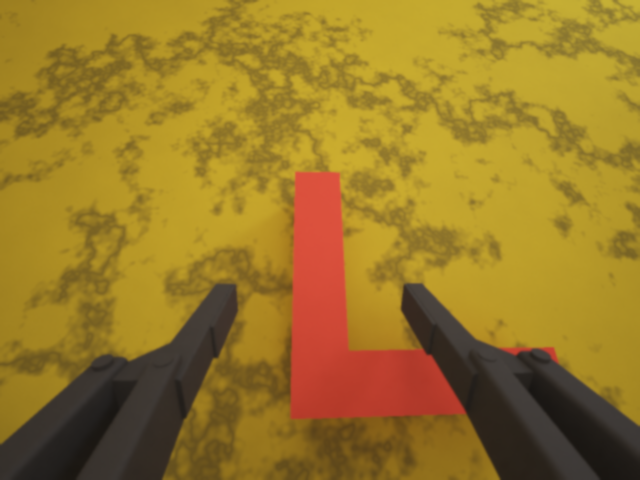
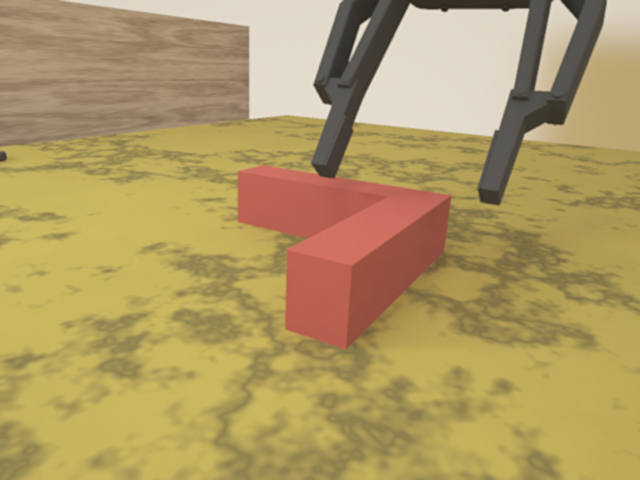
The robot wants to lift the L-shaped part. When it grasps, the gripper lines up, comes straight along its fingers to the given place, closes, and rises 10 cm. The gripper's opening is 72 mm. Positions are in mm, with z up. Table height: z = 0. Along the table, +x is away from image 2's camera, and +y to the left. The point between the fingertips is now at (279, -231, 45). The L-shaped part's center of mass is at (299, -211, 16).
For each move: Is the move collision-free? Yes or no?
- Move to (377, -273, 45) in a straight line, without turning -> Yes
